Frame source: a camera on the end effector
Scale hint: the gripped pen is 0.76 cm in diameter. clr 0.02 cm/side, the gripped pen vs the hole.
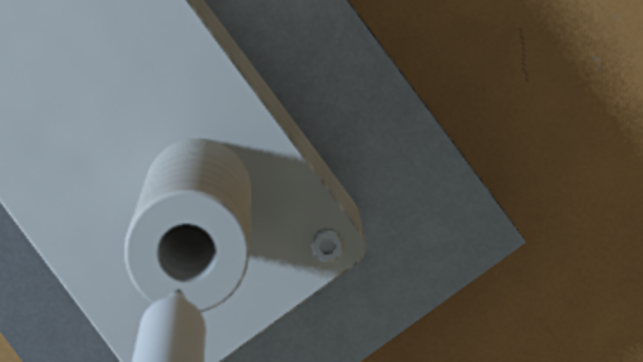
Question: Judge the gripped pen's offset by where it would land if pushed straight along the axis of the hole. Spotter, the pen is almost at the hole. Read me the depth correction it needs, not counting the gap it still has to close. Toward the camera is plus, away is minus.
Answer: +1.2 mm

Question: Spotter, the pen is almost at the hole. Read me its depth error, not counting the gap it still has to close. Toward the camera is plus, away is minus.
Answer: -1.2 mm

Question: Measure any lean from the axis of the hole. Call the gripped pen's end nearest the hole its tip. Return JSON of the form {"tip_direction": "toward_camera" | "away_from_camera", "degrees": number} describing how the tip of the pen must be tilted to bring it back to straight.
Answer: {"tip_direction": "toward_camera", "degrees": 3}

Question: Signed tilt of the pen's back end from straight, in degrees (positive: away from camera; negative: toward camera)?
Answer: -3°

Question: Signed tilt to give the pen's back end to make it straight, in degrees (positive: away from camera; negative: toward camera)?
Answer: +3°
